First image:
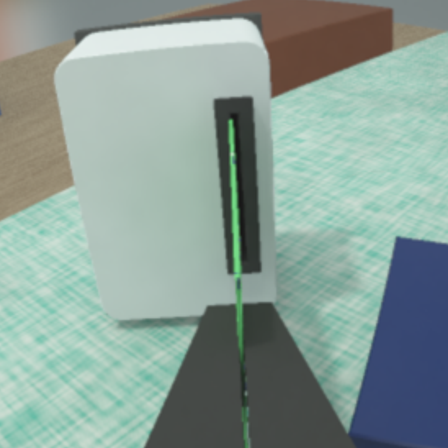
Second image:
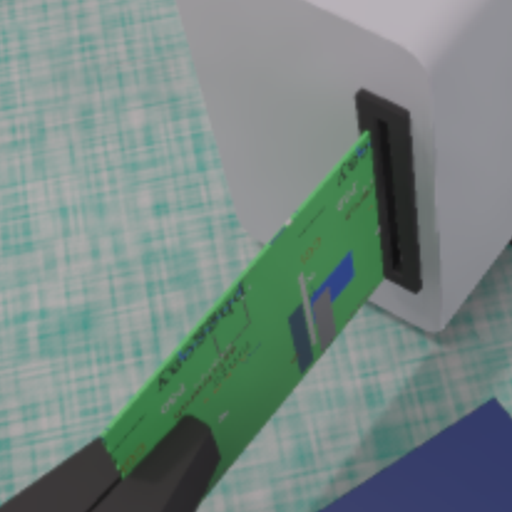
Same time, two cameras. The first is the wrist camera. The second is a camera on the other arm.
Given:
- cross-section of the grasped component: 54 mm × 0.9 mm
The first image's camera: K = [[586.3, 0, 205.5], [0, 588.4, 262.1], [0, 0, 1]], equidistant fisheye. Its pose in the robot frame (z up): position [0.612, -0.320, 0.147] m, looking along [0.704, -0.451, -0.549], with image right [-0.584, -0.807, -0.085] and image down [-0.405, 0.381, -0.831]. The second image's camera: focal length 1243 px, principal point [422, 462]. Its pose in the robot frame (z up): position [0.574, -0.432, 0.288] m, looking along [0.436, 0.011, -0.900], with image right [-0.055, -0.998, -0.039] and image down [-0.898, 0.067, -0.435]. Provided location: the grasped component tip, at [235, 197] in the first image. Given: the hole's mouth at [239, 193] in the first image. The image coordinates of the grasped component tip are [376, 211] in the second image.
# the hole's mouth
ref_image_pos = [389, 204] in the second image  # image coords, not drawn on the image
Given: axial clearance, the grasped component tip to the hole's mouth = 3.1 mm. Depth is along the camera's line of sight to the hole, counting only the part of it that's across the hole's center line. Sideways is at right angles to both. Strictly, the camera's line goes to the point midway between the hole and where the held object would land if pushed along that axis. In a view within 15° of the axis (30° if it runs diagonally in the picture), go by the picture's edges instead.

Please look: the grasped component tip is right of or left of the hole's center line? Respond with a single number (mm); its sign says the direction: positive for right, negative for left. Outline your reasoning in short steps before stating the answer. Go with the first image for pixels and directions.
Leading end at [235, 197], hole at [239, 193]
Gap along the axis ≈ 3.1 mm
Pushed straight in, it lands at [235, 193]
Its miss has a component of 4.3 px left
Scale that way ≈ 2.99 px/mm
Offset = 4.3 / 2.99 = 1.4 mm
So: -1.4
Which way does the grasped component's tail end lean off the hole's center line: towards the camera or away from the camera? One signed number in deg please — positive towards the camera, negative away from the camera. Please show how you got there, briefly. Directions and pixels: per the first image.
Leading end at [235, 197]
50 mm back along its center line: [239, 285]
If it were straight, that would be at [241, 287]
The difference has a component of 1.5 px towards the camera
At about 3.17 px/mm, that's 1.5 / 3.17 = 0.5 mm
Its tail end leans asin(0.5 / 50) = 1° that way, so its leading end points away from the camera
So: 1
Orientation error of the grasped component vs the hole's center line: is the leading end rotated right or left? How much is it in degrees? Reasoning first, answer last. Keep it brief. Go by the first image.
Leading end at [235, 197]
50 mm back along its center line: [239, 285]
If it were straight, that would be at [241, 287]
The difference has a component of 2.0 px left
At about 3.89 px/mm, that's 2.0 / 3.89 = 0.5 mm
Its tail end leans asin(0.5 / 50) = 1° that way, so its leading end points right
So: right, 1 degree
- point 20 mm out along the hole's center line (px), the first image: [241, 222]
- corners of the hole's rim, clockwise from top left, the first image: [230, 114], [238, 113], [247, 262], [240, 263]
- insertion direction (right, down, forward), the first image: [0.01, -0.55, 0.83]
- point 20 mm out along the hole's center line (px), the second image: [338, 265]
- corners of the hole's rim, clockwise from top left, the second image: [375, 119], [385, 124], [400, 276], [391, 271]
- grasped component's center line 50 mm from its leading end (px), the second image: [242, 369]
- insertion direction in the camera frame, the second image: [0.55, -0.76, 0.34]
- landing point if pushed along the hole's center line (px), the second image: [383, 201]
